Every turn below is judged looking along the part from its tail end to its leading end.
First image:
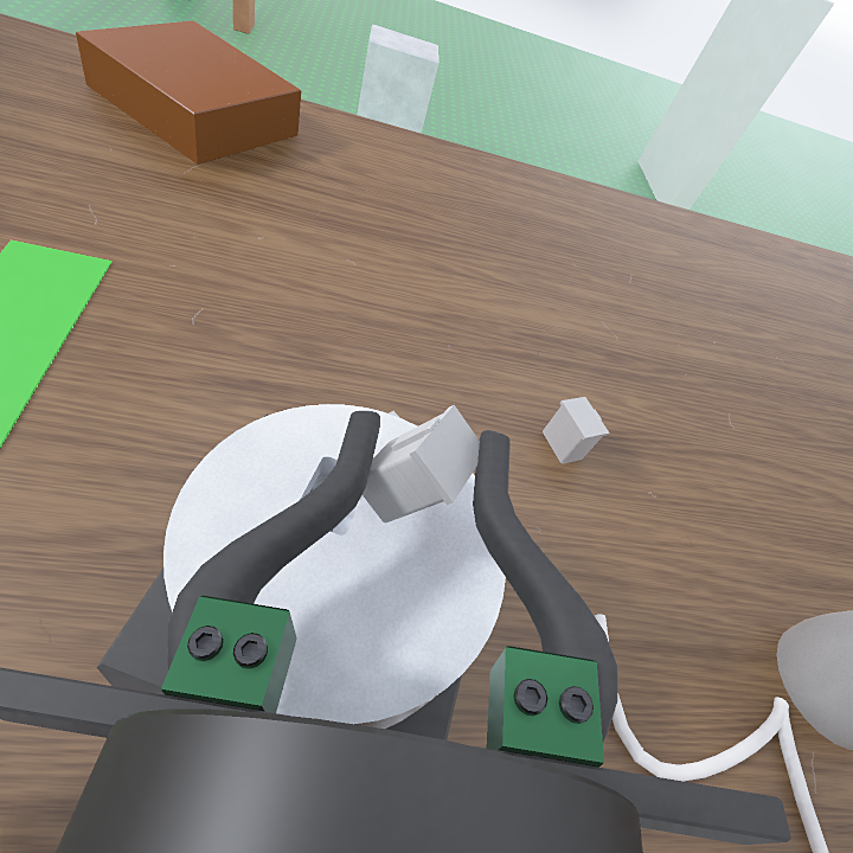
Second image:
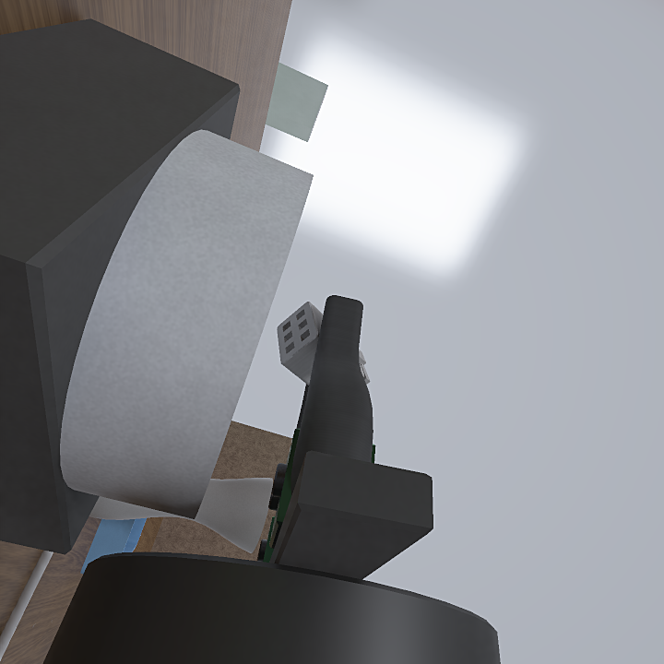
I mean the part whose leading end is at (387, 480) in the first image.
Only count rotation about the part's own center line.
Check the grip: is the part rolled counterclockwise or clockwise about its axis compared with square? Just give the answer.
Clockwise
